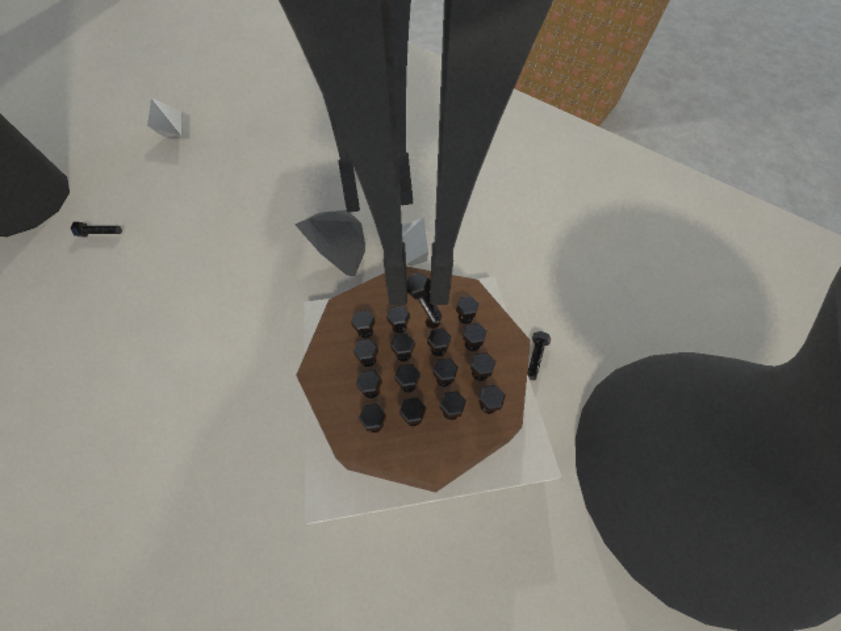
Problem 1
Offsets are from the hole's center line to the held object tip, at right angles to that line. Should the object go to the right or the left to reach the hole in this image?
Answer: The left
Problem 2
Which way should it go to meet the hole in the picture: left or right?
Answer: Left
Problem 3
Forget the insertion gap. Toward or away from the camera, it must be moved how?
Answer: Away from the camera
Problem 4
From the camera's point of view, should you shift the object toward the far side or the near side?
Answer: The far side
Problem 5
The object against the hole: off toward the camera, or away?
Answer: toward the camera
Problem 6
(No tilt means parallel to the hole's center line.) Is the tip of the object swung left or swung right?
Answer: It's swung right.
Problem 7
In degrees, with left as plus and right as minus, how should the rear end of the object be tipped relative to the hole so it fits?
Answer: -18.3°
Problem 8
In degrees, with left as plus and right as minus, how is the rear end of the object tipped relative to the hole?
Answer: +18.3°
